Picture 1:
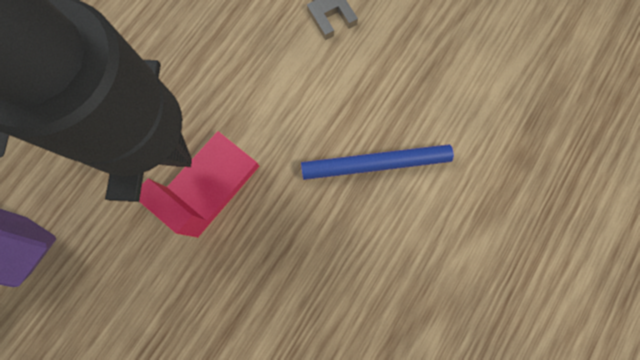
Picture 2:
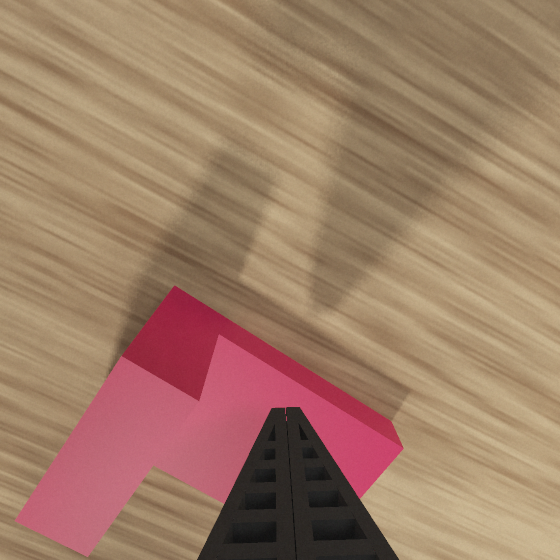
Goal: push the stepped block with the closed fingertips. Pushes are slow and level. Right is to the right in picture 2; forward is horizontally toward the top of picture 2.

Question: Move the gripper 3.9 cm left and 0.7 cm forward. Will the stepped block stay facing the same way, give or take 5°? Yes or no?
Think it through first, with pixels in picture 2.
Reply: The push goes from [286, 429] to [136, 409].
In picture 2, it goes mostly left.
The center of mass is at [212, 421]. Projected to the push's height, it's at [204, 457].
The push's line passes above the center of mass.
Pushing left, above the center of mass, turns it counterclockwise.
Answer: No

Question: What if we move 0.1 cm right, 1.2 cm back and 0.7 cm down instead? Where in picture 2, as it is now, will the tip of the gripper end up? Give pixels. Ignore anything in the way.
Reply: [289, 450]

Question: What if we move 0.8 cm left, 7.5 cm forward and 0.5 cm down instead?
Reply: [252, 137]
